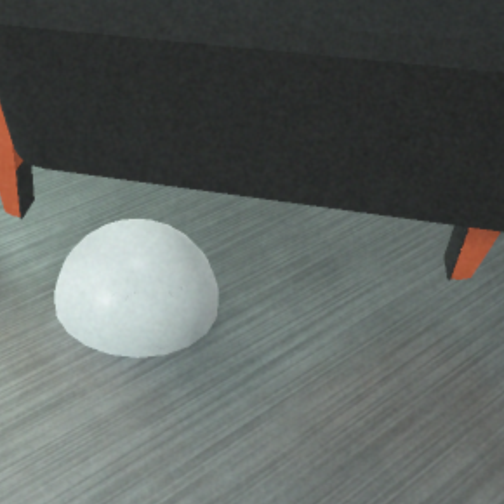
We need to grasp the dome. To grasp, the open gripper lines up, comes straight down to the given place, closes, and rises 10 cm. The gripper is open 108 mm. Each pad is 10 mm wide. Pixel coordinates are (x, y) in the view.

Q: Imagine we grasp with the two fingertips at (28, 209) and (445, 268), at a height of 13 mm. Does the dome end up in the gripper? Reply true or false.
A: false
